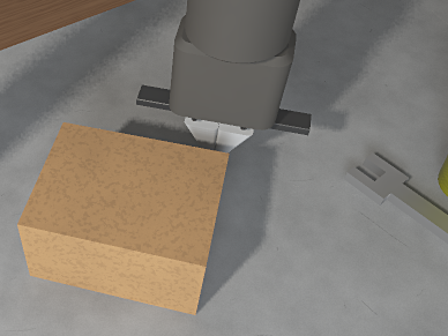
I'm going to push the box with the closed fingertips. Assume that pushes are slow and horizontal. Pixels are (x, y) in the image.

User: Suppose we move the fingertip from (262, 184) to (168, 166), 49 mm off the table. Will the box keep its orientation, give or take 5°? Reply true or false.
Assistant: false
